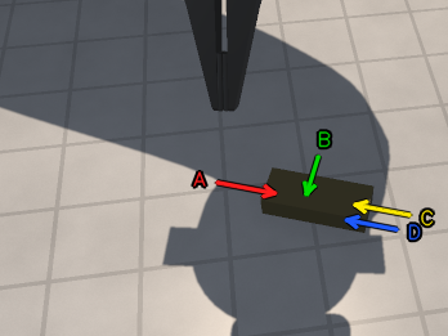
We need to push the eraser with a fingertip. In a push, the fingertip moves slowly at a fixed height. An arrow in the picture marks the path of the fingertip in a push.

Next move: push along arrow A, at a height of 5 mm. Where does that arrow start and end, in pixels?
From (217, 182) to (274, 193)

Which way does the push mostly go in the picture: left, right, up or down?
right

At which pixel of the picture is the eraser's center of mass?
(317, 199)

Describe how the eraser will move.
It slides along with almost no turn.
